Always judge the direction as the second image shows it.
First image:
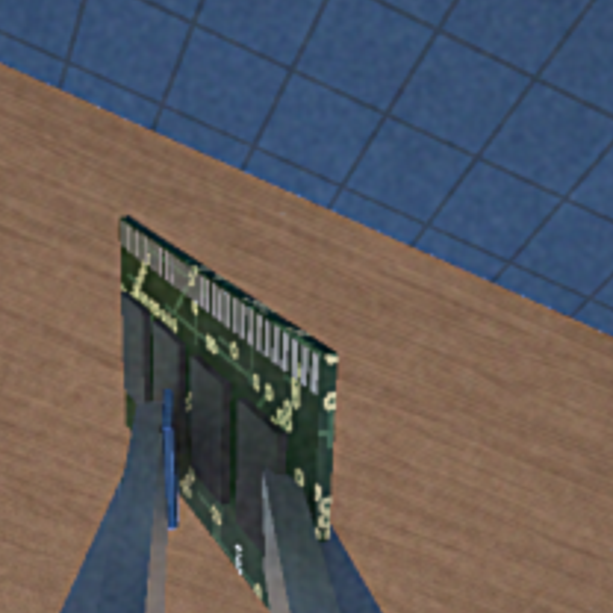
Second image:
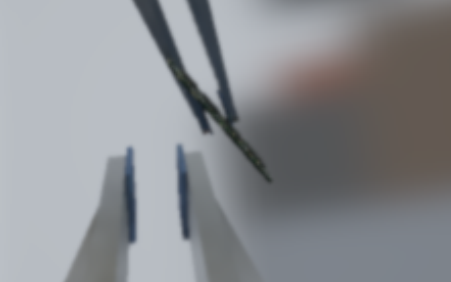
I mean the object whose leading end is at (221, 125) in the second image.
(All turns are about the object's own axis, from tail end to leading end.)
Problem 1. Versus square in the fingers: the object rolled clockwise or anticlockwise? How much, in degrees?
anticlockwise, 20°
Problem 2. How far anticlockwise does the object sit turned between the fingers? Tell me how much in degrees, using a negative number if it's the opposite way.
20
